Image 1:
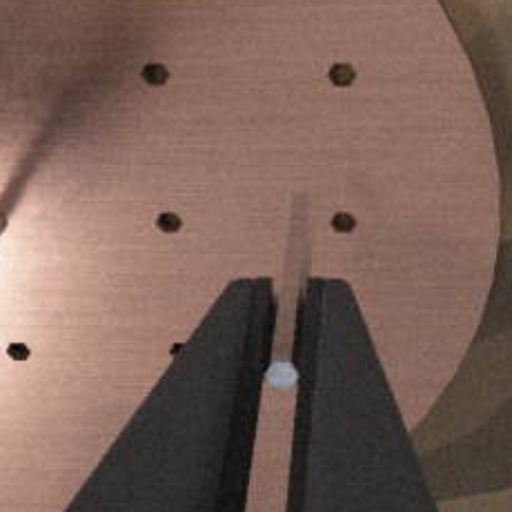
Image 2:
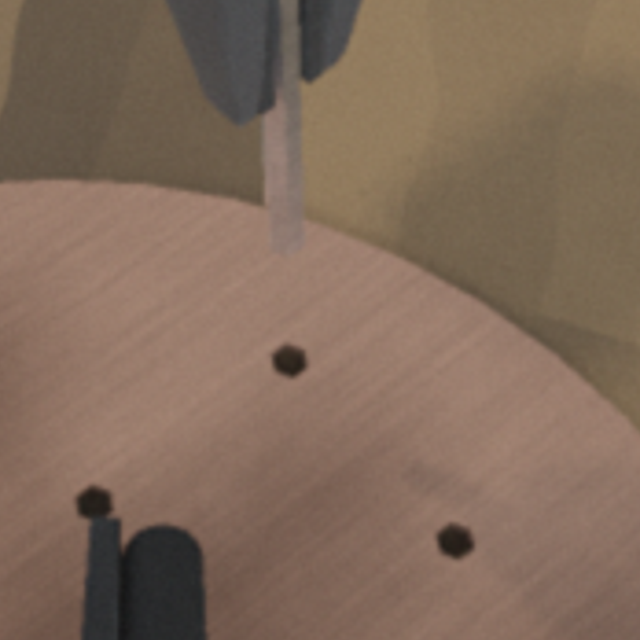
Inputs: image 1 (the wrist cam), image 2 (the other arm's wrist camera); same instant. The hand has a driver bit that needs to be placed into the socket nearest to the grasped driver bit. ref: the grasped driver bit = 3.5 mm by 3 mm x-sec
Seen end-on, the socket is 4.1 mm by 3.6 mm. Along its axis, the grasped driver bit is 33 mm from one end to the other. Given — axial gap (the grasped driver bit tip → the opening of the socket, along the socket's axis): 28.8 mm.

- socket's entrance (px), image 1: [342, 75]
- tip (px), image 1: [301, 203]
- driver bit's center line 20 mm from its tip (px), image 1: [290, 295]
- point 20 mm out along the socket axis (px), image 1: [338, 158]
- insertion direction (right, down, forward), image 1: [0.00, -0.46, 0.89]
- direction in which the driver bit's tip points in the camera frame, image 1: [0.00, -0.30, 0.95]
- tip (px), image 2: [286, 243]
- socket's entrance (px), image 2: [289, 360]
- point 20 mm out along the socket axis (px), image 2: [308, 265]
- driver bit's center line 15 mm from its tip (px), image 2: [281, 131]
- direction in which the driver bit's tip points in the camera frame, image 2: [0.08, 0.62, 0.78]
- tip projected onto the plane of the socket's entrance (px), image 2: [261, 384]
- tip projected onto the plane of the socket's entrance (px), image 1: [312, 76]

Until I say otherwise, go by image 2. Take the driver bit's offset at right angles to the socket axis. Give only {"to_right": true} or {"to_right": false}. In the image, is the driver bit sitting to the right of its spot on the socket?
{"to_right": false}

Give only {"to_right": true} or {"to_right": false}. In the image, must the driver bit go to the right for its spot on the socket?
{"to_right": true}

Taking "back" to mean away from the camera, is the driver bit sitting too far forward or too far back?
too far forward

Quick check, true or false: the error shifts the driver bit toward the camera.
True

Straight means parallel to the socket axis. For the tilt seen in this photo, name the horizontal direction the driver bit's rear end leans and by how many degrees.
Left, 7°

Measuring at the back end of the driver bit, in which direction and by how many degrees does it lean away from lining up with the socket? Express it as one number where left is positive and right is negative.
+7°

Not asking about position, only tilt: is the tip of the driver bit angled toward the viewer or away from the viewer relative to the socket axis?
toward
